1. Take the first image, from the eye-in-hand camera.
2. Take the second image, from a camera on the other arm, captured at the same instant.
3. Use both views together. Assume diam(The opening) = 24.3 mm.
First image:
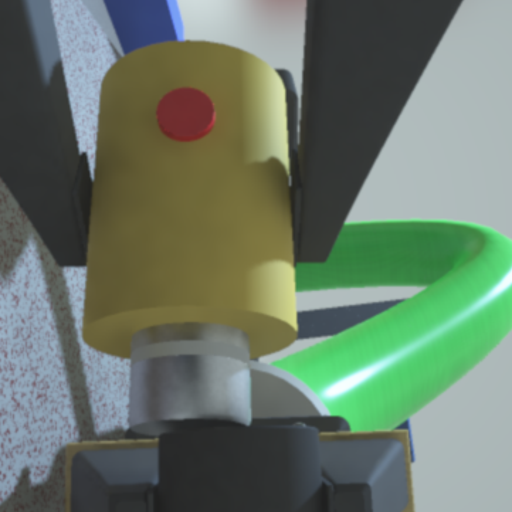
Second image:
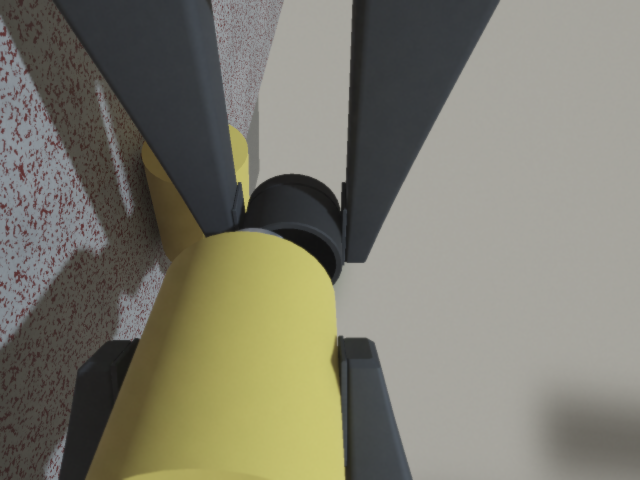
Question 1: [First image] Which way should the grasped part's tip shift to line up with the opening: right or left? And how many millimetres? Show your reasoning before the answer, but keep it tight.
Tip at (189, 428), opening at (238, 431)
Gap along the axis ≈ 1.0 mm
Pushed straight in, it lands at (189, 434)
Its miss has a component of 48.8 px left
Scale that way ≈ 5.72 px/mm
Offset = 48.8 / 5.72 = 8.5 mm
So: right, 8.5 mm
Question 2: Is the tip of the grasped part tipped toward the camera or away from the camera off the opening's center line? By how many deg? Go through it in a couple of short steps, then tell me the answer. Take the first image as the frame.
Tip at (189, 428)
50 mm back along its center line: (192, 178)
If it were straight, that would be at (187, 169)
The difference has a component of 8.2 px away from the camera
At about 2.0 px/mm, that's 8.2 / 2.0 = 4.1 mm
Its tail end leans asin(4.1 / 50) = 5° that way, so its tip points toward the camera
So: toward, 5 degrees
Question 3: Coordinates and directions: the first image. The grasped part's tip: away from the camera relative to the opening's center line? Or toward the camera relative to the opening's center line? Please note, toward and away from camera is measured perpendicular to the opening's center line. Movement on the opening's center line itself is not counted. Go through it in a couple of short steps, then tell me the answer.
The first image: tip at (189, 428), opening at (238, 431)
The second image: tip at (256, 261), opening at (289, 265)
Let g be the gap along the axis, d the offset away from the first image's camera, and s the offset to the right in the first image
s ≈ -8.5 mm
In the first image it looks 0.9 mm out along the axis: 1.0 g - 0.06 d = 0.9
In the second image it looks -0.3 mm out along the axis: 0.67 g - 0.74 d - 0.1 s = -0.3
Solving: g = 1.1 mm, d = 2.5 mm
So: away
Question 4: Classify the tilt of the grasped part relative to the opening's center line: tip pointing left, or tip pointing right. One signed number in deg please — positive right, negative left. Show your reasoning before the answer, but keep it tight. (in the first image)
Tip at (189, 428)
50 mm back along its center line: (192, 178)
If it were straight, that would be at (187, 169)
The difference has a component of 4.4 px right
At about 4.95 px/mm, that's 4.4 / 4.95 = 0.9 mm
Its tail end leans asin(0.9 / 50) = 1° that way, so its tip points left
So: -1
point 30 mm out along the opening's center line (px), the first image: (233, 266)
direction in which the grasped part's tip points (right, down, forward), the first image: [0.02, 0.91, -0.41]
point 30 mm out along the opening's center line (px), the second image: (282, 357)
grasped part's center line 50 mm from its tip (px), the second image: (229, 430)
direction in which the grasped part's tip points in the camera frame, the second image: [-0.02, -0.56, 0.83]
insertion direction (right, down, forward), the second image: [0.00, -0.62, 0.78]
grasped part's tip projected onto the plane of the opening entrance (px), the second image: (256, 258)
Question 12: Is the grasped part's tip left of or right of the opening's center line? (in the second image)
left
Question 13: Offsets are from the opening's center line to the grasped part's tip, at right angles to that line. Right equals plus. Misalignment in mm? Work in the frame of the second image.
-8.8 mm
